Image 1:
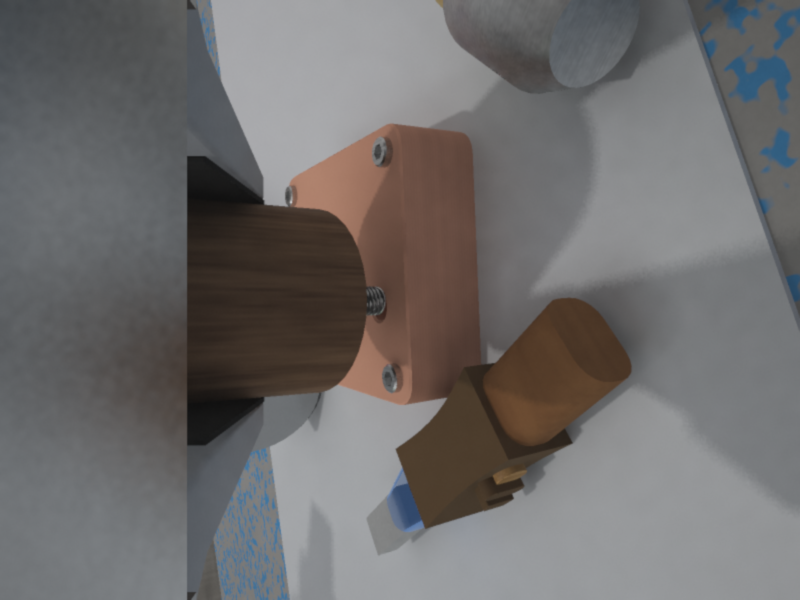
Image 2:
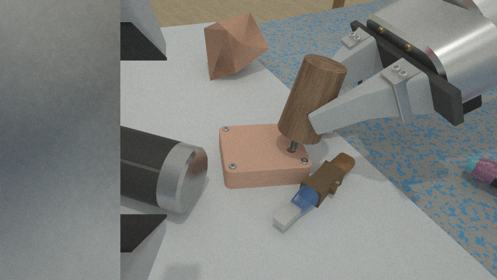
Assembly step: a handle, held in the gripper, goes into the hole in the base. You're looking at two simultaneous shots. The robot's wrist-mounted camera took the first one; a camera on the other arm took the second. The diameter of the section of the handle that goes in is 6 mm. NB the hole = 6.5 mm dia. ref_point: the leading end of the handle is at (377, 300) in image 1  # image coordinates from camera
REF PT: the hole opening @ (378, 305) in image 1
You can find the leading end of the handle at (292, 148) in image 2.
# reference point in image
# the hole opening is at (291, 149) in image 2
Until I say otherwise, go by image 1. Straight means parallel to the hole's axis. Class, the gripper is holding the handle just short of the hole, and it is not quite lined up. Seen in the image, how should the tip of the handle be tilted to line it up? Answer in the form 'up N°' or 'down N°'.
up 3°
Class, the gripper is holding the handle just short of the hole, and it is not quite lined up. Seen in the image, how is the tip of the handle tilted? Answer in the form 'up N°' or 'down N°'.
down 3°
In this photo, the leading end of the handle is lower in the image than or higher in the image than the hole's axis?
higher
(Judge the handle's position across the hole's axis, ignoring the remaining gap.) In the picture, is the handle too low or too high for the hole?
It's too high in the picture.
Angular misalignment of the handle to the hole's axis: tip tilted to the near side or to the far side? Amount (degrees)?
11° to the far side
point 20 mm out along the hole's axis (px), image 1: (285, 311)
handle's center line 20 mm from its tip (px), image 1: (291, 300)
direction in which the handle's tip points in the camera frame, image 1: [0.75, 0.00, 0.66]
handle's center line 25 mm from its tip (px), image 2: (303, 121)
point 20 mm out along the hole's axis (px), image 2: (295, 129)
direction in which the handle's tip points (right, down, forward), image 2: [-0.24, 0.81, 0.53]
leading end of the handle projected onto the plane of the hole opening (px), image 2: (292, 149)
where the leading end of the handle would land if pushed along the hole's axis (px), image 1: (380, 300)
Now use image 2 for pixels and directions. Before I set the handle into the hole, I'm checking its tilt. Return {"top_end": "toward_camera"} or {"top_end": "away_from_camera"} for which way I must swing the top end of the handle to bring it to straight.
{"top_end": "toward_camera"}
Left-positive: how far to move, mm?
0.7 mm
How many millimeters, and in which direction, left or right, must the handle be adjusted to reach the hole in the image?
0.7 mm, left
